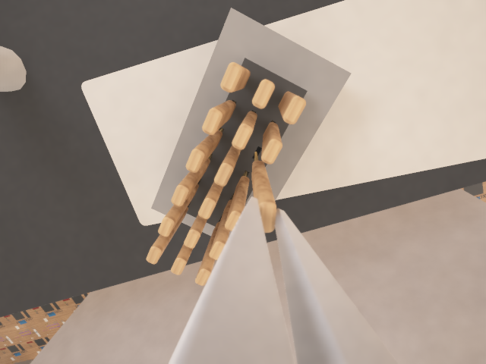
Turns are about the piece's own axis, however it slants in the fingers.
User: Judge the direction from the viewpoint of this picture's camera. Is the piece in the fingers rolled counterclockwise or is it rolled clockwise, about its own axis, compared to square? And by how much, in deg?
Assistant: 24° counterclockwise
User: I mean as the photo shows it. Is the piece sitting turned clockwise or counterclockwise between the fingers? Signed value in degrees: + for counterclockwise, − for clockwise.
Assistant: 24
